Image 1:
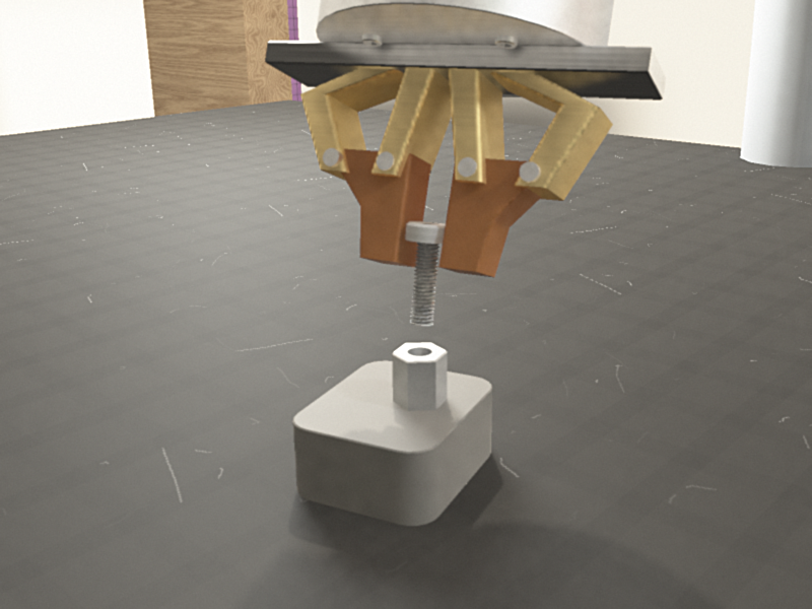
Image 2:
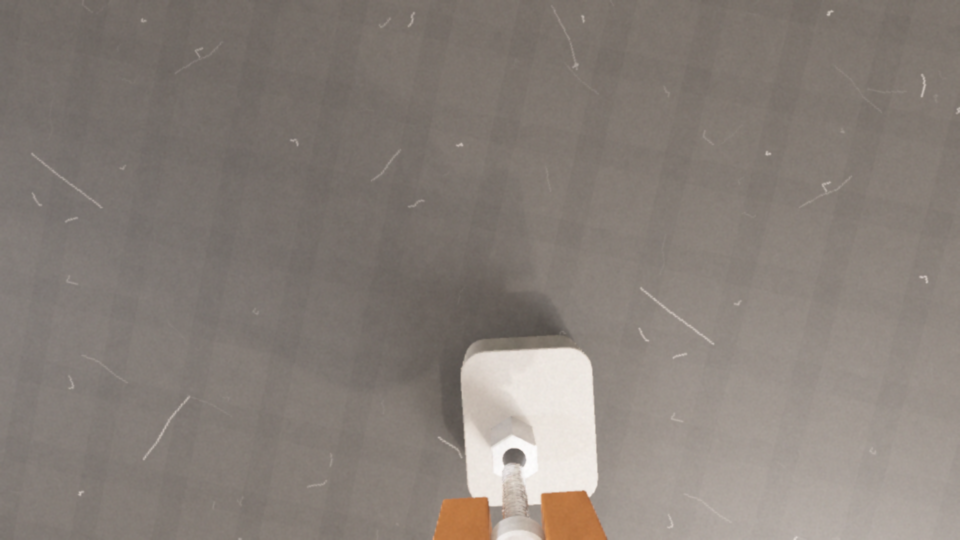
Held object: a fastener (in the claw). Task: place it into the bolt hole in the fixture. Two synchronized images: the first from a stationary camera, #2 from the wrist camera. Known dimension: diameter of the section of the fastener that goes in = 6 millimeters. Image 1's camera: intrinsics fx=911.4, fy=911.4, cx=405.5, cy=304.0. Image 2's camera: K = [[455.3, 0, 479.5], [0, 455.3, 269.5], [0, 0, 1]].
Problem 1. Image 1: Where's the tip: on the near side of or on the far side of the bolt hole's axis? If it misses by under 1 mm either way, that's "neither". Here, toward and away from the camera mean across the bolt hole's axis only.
neither

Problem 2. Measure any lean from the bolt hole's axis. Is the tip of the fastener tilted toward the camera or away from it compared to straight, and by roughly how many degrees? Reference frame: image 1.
Toward the camera, 10°

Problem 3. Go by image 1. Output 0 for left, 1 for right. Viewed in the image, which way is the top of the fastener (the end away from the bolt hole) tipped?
1

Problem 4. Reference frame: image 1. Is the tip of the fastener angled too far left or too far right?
Too far left
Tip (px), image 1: [421, 324]
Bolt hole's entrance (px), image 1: [419, 351]
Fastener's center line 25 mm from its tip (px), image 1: [429, 223]
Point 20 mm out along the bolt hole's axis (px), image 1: [419, 275]
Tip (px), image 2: [512, 472]
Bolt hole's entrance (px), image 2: [514, 459]
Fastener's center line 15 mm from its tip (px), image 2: [516, 518]
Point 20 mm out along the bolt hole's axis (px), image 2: [518, 500]
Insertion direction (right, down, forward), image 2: [0.03, -0.04, 1.00]
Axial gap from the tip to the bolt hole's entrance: 7.6 mm
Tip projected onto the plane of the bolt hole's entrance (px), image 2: [511, 458]
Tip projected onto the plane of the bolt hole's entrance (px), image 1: [421, 352]
